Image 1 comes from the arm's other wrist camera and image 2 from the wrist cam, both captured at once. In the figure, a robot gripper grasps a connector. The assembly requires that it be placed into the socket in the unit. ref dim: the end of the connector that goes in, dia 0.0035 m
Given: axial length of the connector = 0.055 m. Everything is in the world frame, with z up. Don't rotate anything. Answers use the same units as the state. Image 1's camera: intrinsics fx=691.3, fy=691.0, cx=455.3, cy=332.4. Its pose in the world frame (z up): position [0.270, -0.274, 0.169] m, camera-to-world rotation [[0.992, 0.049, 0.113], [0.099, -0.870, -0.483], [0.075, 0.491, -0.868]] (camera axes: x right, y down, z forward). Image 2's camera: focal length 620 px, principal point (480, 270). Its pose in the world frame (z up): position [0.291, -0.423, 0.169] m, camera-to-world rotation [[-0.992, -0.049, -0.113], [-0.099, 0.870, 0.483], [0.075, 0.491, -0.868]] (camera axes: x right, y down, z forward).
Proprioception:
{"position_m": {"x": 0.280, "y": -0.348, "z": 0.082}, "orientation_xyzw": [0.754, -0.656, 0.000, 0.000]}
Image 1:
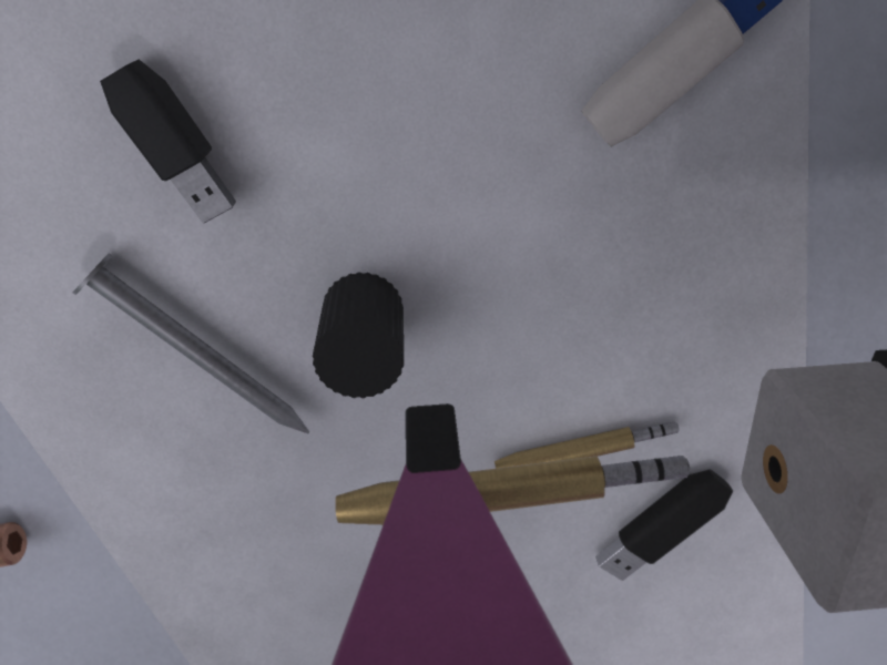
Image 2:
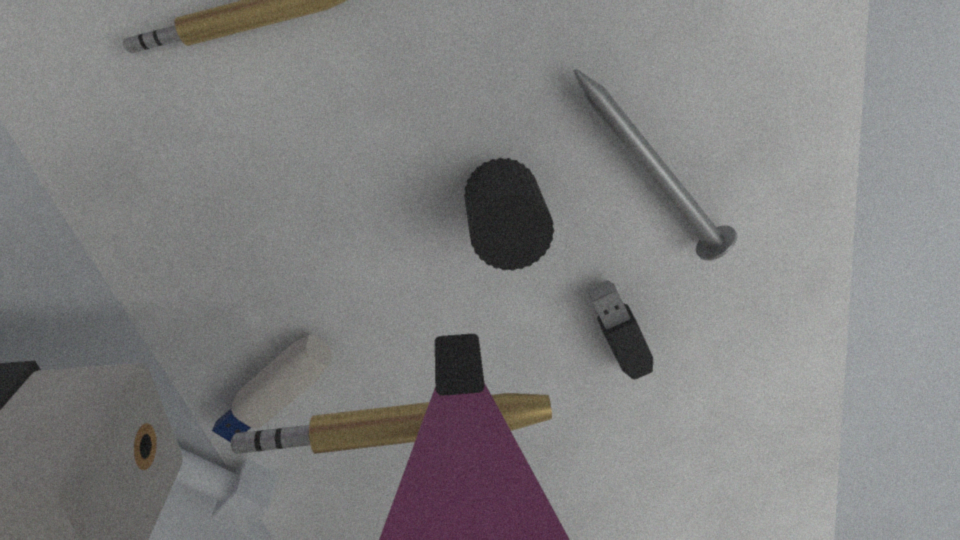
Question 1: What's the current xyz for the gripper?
{"x": 0.280, "y": -0.348, "z": 0.082}
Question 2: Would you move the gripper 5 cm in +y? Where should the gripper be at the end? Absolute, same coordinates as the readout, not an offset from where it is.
{"x": 0.280, "y": -0.298, "z": 0.082}
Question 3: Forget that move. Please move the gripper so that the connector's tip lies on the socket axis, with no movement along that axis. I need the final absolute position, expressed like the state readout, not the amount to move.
{"x": 0.280, "y": -0.350, "z": 0.083}
